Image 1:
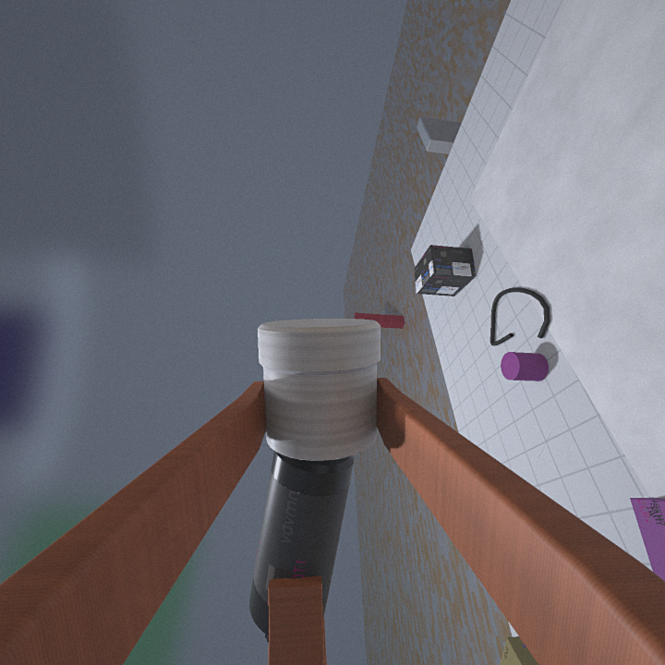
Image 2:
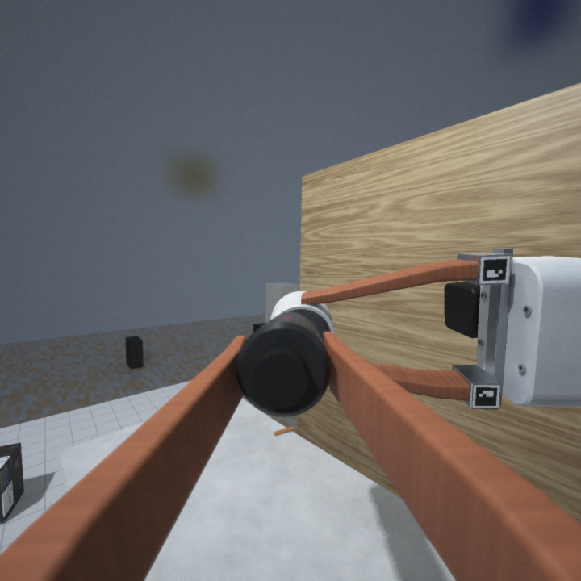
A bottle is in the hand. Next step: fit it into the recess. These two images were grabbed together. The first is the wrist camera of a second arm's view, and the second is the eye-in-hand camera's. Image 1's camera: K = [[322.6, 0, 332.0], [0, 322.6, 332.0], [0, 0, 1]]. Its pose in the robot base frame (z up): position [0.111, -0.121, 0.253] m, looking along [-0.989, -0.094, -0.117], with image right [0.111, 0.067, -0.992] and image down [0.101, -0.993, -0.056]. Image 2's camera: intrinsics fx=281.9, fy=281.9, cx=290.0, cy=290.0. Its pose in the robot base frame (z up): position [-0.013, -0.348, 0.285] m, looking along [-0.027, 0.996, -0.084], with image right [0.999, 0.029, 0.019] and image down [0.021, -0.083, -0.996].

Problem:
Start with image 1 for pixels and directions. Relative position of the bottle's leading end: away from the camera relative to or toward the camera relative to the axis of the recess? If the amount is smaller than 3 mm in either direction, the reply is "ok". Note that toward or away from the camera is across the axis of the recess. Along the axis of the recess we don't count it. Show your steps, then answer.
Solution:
Image 1: leading end at (315, 446), recess at (322, 434)
Image 2: leading end at (291, 339), recess at (301, 338)
Let g be the gap along the axis, d the offset away from image 1's camera, and s the offset to the right in image 1
s ≈ -2.7 mm
In image 1 it looks 4.9 mm out along the axis: 0.92 g - 0.4 d = 4.9
In image 2 it looks -6.1 mm across the axis (right is positive): -1.0 d + 0.01 s = -6.1
Solving: g = 8.0 mm, d = 6.1 mm
So: away
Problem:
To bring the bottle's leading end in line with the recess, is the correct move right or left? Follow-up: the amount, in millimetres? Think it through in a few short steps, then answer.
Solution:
Leading end at (315, 446), recess at (322, 434)
Gap along the axis ≈ 8.0 mm
Pushed straight in, it lands at (315, 428)
Its miss has a component of 6.7 px left
Scale that way ≈ 2.49 px/mm
Offset = 6.7 / 2.49 = 2.7 mm
So: right, 2.7 mm
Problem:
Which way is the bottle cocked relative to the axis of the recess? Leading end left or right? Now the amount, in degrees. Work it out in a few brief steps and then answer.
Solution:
Leading end at (315, 446)
50 mm back along its center line: (295, 556)
If it were straight, that would be at (318, 557)
The difference has a component of 22.5 px left
At about 2.34 px/mm, that's 22.5 / 2.34 = 9.6 mm
Its rear end leans asin(9.6 / 50) = 11° that way, so its leading end points right
So: right, 11 degrees
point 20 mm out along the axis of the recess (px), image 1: (323, 482)
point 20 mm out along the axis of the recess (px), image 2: (301, 350)
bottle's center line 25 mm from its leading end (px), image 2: (289, 346)
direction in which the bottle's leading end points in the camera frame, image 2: [0.04, 0.02, 1.00]
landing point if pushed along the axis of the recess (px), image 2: (291, 334)
